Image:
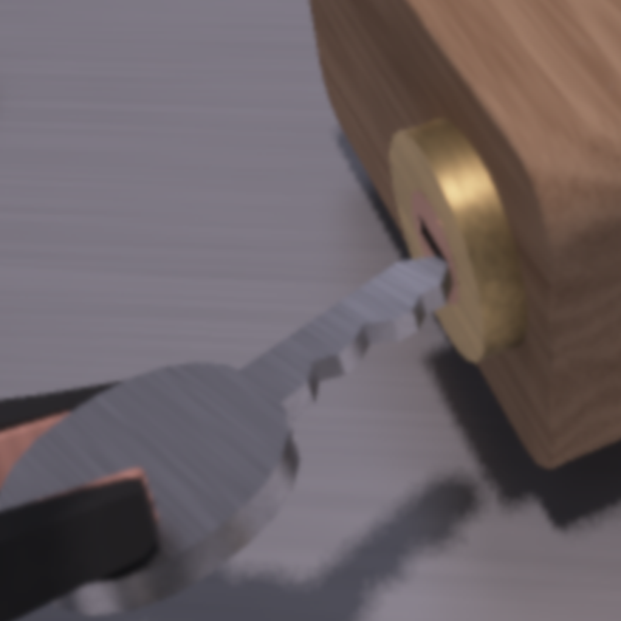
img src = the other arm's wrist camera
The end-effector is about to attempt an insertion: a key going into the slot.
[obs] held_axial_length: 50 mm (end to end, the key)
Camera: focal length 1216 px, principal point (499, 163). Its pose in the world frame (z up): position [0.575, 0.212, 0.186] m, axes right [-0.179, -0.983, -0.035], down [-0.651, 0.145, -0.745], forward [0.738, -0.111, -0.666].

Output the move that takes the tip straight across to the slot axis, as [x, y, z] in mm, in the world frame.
[8.1, 2.1, -5.1]
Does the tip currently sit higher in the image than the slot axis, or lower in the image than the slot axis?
lower
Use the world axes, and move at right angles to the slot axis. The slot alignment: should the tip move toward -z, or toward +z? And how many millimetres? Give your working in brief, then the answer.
Move toward the bottom of the picture ≈ -2.7 mm, along [-0.71, -0.18, -0.68]
Move further from the camera ≈ 9.4 mm, along [0.65, 0.17, -0.74]
z: -2.7 × -0.68 + 9.4 × -0.74 = -5.1 mm
=> -z, 5.1 mm
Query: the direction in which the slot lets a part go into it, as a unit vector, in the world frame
[0.25, -0.97, 0.00]
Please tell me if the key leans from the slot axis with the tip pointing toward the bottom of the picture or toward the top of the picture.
up
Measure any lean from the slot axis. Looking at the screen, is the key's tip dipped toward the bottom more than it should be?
No
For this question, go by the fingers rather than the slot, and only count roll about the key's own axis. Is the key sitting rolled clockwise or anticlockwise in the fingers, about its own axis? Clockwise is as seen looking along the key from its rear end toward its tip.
clockwise
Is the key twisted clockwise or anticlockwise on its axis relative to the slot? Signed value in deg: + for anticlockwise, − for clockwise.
14
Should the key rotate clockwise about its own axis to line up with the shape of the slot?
yes
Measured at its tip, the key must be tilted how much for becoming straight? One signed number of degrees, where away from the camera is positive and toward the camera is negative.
-14°
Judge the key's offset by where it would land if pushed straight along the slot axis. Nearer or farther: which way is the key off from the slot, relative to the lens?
Nearer
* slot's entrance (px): (434, 247)
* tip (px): (443, 270)
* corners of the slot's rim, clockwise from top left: (419, 213), (448, 261), (450, 282), (421, 233)
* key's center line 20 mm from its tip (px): (295, 374)
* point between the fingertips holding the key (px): (155, 451)
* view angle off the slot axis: 77°
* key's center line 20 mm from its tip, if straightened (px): (266, 333)
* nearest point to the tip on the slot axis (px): (418, 253)
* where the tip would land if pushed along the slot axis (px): (460, 263)
